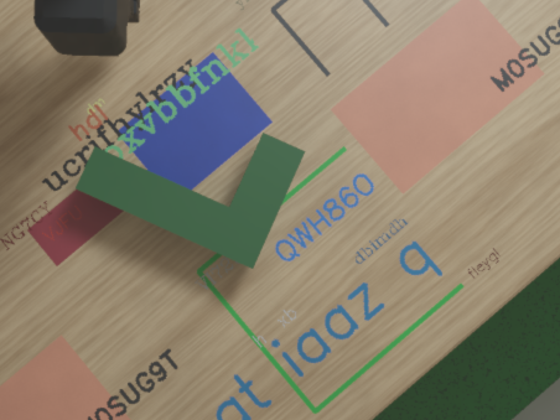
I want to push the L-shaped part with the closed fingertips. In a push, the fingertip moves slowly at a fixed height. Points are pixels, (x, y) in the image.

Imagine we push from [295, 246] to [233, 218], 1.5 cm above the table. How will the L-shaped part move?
It slides along with almost no turn.
